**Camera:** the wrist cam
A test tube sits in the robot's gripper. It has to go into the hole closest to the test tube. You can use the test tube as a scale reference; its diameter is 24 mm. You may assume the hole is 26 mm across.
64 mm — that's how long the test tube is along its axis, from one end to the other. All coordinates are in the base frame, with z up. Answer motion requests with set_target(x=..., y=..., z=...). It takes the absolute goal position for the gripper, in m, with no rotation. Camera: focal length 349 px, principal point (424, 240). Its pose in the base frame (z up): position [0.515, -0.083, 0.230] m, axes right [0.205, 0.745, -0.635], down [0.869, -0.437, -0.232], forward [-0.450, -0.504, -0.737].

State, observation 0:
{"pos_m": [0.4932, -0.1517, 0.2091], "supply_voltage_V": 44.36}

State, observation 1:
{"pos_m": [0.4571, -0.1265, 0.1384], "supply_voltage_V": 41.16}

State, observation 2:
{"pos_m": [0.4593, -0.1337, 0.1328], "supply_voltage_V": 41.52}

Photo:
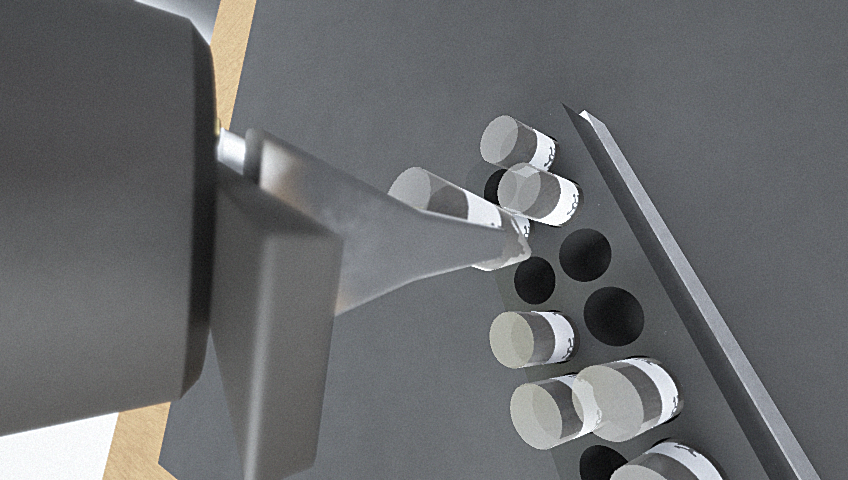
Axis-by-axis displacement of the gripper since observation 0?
[-0.0339, 0.0180, -0.0763]
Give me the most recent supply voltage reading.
41.52 V
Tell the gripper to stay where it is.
set_target(x=0.4593, y=-0.1337, z=0.1328)
